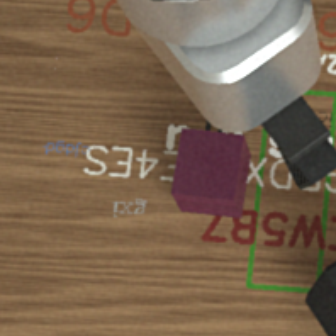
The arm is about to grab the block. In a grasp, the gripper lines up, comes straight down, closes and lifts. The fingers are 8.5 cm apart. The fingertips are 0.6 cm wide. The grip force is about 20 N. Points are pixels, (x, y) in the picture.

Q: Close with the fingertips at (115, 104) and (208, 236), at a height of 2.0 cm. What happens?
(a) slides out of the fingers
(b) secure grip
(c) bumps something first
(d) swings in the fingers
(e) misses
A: a
